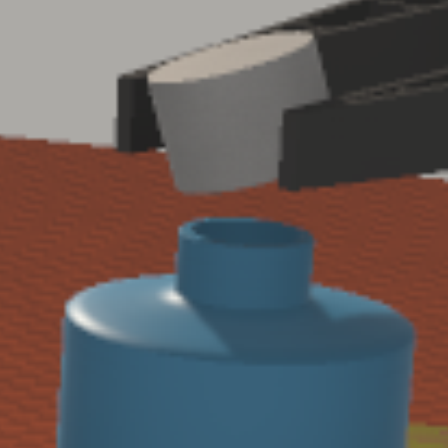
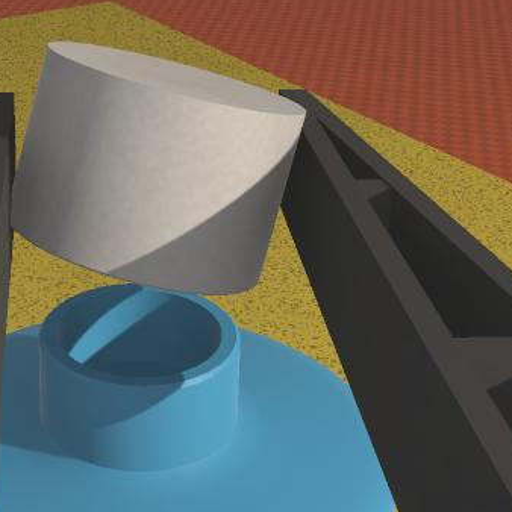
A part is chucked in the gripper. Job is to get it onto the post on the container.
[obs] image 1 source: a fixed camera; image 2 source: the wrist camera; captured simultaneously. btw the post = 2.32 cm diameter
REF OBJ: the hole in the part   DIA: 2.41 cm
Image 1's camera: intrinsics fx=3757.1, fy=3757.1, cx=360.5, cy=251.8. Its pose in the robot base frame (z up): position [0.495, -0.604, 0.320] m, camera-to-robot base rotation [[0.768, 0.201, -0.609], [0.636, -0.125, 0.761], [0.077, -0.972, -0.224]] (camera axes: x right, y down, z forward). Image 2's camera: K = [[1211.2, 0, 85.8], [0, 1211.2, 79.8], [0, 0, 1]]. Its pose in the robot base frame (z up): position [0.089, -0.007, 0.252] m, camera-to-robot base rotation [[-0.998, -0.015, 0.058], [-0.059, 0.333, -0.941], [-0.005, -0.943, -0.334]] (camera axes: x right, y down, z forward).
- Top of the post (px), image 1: [247, 232]
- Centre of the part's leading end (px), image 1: [259, 167]
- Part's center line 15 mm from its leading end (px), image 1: [236, 83]
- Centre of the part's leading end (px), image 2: [131, 245]
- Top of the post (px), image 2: [139, 330]
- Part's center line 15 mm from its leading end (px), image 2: [165, 116]
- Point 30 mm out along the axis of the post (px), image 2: [141, 85]
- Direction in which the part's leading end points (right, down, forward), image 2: [-0.24, 0.96, 0.13]
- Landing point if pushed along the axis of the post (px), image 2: [131, 334]
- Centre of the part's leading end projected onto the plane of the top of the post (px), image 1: [254, 232]

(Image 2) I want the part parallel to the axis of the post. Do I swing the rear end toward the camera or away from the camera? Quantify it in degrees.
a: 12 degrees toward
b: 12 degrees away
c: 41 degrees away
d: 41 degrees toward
a

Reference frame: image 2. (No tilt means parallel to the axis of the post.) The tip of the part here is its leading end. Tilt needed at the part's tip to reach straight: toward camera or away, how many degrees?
Away, 12°

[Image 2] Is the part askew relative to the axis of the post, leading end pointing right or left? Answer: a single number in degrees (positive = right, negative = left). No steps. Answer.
-14

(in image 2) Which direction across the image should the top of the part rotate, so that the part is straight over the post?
Left
